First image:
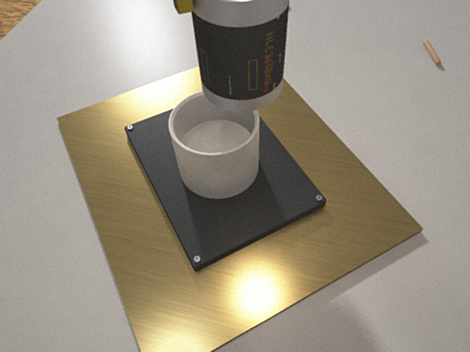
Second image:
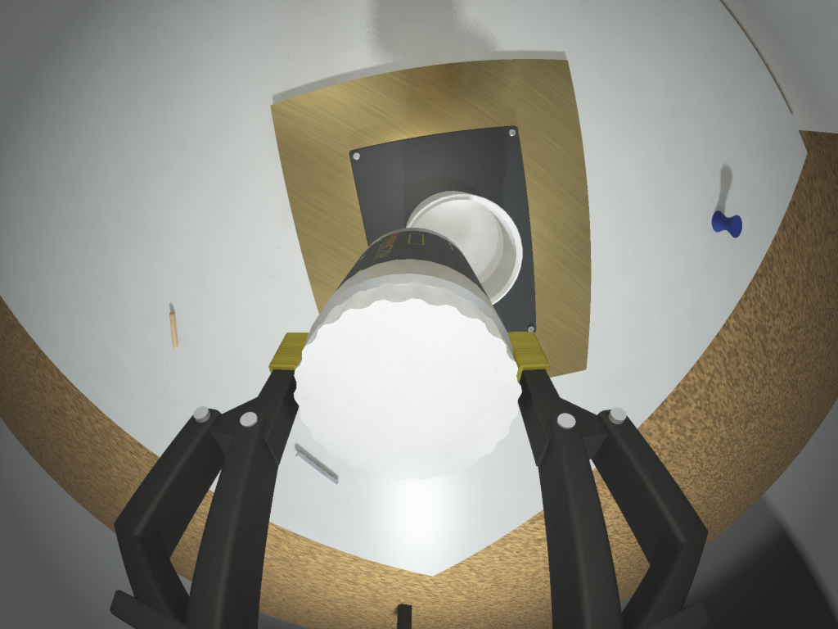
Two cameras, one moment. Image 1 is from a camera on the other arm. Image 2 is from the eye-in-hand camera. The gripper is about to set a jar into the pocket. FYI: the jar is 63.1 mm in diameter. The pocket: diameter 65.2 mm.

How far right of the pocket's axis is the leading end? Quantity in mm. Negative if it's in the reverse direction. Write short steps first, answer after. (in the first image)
Leading end at (242, 84), pocket at (213, 119)
Gap along the axis ≈ 17.0 mm
Pushed straight in, it lands at (242, 100)
Its miss has a component of 30.1 px right
Scale that way ≈ 1.24 px/mm
Offset = 30.1 / 1.24 = 24.3 mm
=> 24.3
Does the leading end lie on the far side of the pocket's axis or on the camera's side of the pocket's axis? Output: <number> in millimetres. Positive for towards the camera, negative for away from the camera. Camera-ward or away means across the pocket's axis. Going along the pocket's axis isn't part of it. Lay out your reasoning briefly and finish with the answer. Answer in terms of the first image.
The first image: leading end at (242, 84), pocket at (213, 119)
The second image: leading end at (413, 285), pocket at (462, 256)
Let g be the gap along the axis, d the offset away from the first image's camera, and s the offset to the right in the first image
s ≈ 24.2 mm
In the first image it looks 24.5 mm out along the axis: 0.7 g + 0.72 d - 0.04 s = 24.5
In the second image it looks -30.5 mm across the axis (right is positive): -0.71 d - 0.71 s = -30.5
Solving: g = 17.1 mm, d = 18.8 mm
=> -18.8
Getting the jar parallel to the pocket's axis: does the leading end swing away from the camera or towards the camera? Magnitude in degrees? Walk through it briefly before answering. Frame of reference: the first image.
Leading end at (242, 84)
50 mm back along its center line: (240, 27)
If it were straight, that would be at (240, 27)
The difference has a component of 0.0 px away from the camera
At about 0.87 px/mm, that's 0.0 / 0.87 = 0.0 mm
Its rear end leans asin(0.0 / 50) = 0° that way
=> 0°
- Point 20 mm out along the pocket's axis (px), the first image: (211, 100)
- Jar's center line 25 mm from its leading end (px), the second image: (412, 302)
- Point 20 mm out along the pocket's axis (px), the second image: (467, 265)
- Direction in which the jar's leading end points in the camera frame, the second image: [0.00, -0.39, 0.92]
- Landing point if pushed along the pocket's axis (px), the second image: (413, 276)
